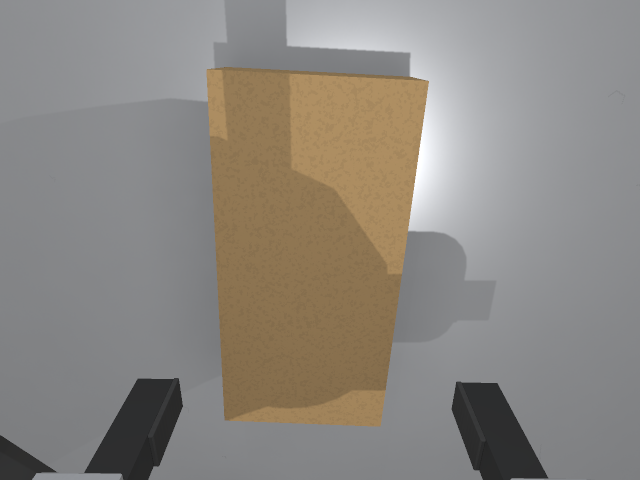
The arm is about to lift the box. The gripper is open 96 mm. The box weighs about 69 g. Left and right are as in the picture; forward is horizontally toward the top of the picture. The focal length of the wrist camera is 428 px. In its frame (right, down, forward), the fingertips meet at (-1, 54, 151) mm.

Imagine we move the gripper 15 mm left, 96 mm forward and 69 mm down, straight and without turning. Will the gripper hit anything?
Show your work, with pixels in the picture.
Path of the gripper's tip: (317, 393) to (282, 91)
Height above the table: 49 mm to -20 mm
After 85 mm, a finger hits the table at (417, 154).
Answer: Yes.

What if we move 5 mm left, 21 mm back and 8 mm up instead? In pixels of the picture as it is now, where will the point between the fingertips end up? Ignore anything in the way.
(303, 456)
